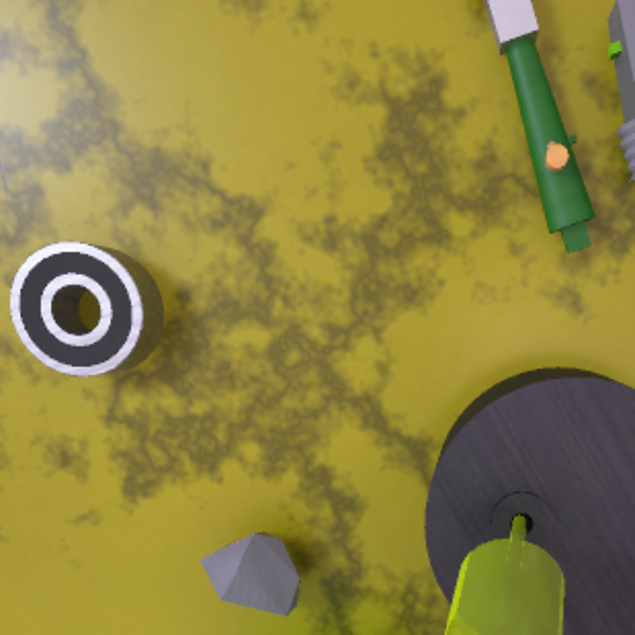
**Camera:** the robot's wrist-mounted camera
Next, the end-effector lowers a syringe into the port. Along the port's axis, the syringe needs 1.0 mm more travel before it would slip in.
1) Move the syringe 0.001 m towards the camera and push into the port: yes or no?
No. That move goes the wrong way. Swing the syringe's back end 11 deg right and 17 deg towards the camera, pivoting on its leading end. Move the syringe 0.001 m away from the camera. Then guide it straight in.
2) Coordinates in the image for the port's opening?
(521, 523)
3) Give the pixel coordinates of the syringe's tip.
(519, 520)
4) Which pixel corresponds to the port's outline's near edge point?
(519, 513)
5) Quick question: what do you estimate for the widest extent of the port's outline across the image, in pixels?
23
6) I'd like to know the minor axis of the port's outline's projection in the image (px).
22
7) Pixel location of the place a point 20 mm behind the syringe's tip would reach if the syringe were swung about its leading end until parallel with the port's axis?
(525, 546)
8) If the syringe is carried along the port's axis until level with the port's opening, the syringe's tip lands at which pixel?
(519, 519)
